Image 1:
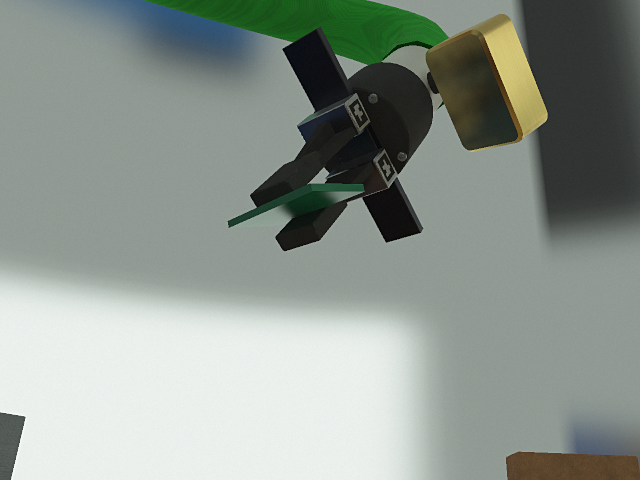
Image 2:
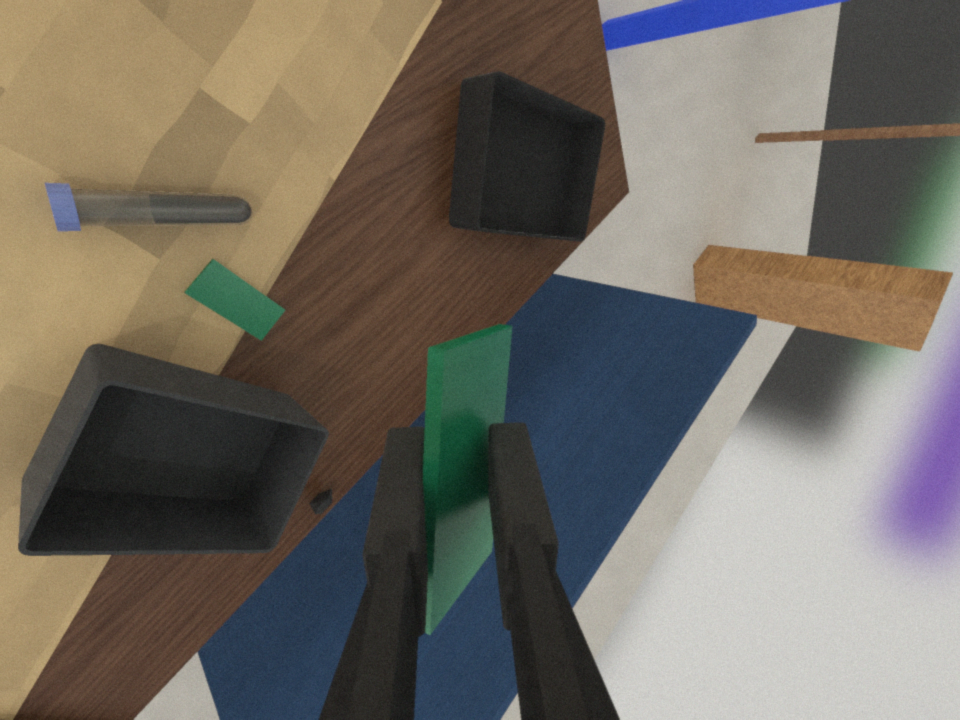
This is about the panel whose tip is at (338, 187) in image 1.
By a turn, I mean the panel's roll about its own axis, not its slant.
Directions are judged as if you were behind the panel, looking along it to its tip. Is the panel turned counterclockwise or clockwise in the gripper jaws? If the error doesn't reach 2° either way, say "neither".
Counterclockwise
